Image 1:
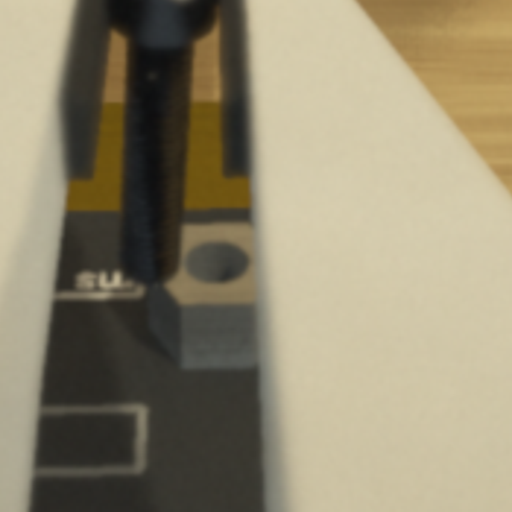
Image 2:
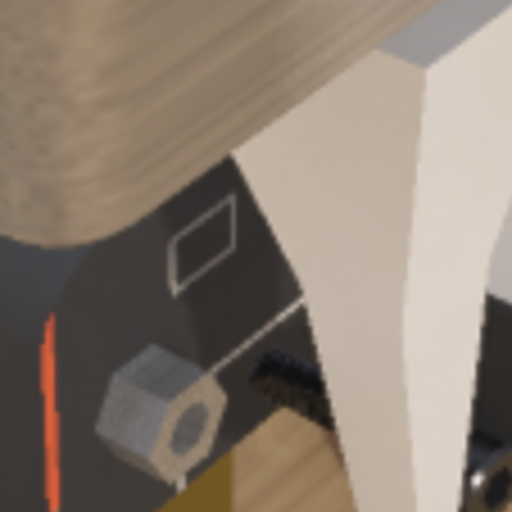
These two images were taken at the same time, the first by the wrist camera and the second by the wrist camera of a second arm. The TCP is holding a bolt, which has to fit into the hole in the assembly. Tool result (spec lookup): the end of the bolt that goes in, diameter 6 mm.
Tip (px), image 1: (149, 266)
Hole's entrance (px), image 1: (216, 262)
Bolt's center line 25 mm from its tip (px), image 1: (160, 44)
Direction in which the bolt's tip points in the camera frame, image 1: [-0.07, 0.87, 0.49]
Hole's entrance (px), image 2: (189, 428)
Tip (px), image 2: (266, 369)
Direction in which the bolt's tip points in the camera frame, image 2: [-0.71, -0.34, 0.62]
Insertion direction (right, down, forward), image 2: [-0.76, -0.36, 0.54]
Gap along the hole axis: 6 mm
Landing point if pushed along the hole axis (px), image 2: (223, 347)
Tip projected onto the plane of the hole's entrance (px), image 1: (151, 317)

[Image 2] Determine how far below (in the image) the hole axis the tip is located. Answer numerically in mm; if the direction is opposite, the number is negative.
-10

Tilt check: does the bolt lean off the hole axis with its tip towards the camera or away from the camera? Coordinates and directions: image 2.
Away

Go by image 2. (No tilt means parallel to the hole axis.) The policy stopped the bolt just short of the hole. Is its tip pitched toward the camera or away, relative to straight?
Its tip is pitched away from the camera.

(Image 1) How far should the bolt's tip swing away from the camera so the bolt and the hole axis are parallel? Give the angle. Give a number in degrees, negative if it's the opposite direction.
-4

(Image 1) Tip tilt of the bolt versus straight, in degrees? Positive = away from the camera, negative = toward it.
+4°
